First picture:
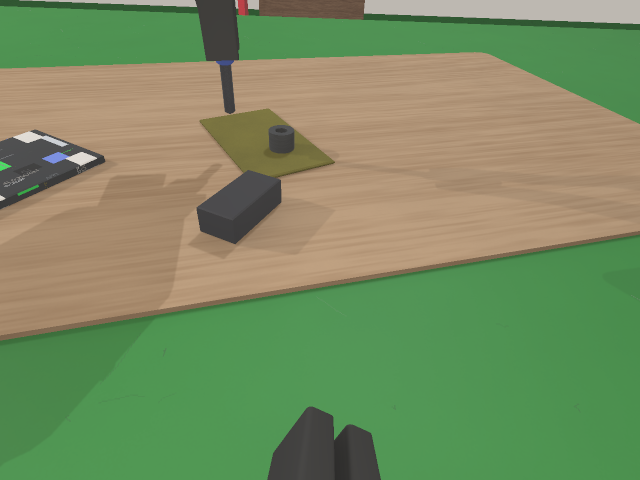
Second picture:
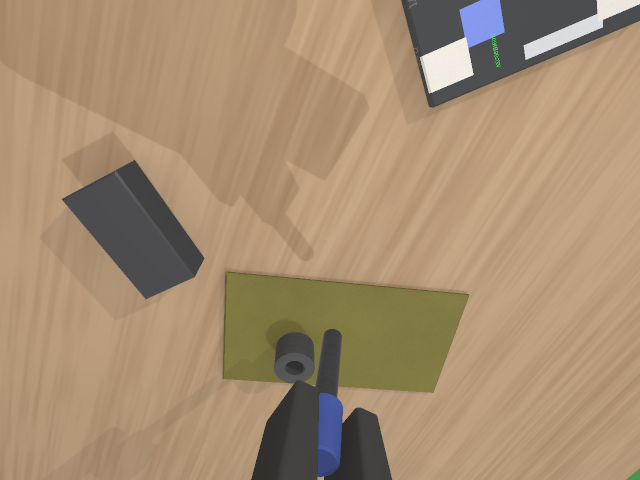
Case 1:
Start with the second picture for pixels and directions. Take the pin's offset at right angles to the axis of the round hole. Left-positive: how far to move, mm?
13.9 mm

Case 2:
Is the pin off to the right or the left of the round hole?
It's off to the right.

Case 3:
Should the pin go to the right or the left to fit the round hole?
It should go to the left.

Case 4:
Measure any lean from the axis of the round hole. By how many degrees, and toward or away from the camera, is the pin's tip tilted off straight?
4 degrees, away from the camera.

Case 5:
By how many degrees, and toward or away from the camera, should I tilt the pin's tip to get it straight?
4 degrees, toward the camera.

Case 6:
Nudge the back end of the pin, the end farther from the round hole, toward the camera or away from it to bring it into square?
Away from it

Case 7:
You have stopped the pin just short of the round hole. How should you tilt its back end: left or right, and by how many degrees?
Right, 8°

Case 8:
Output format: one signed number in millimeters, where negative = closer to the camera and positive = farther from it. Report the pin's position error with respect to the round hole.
-26.2

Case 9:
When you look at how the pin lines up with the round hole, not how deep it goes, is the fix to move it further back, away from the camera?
Yes
